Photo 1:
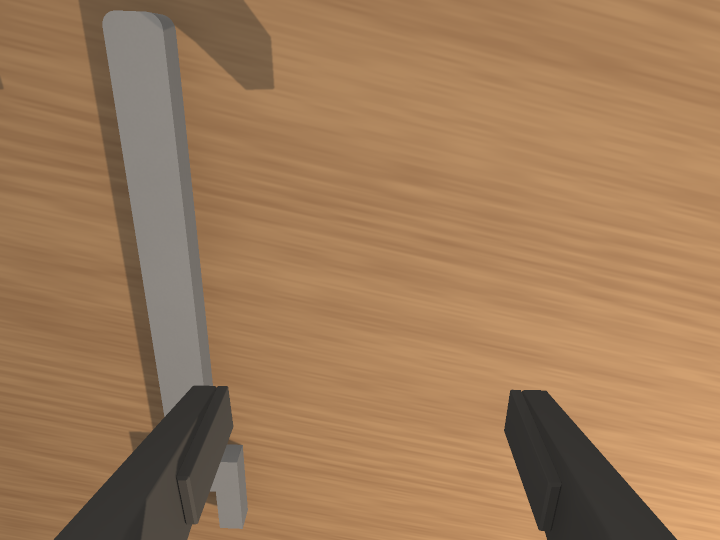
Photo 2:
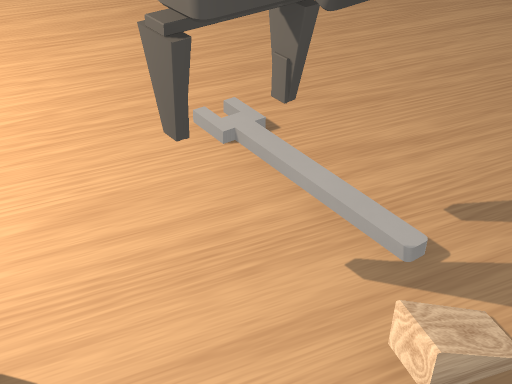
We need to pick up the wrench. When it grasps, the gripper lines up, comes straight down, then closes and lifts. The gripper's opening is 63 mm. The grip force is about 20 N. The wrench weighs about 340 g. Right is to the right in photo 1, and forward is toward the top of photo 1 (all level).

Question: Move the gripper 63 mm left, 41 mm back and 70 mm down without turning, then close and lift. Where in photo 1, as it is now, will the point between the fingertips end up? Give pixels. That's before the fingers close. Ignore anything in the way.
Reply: (208, 372)

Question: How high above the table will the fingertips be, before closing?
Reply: 7 mm

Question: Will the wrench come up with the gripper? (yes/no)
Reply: yes

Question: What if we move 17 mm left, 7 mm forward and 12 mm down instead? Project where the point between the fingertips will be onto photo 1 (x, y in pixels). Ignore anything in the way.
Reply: (301, 353)

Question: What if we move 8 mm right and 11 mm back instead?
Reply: (402, 445)

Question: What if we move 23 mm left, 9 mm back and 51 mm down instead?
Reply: (299, 328)

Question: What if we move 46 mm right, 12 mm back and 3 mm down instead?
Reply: (557, 442)

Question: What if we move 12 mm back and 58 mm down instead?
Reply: (368, 325)

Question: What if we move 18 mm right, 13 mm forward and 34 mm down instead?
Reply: (434, 292)
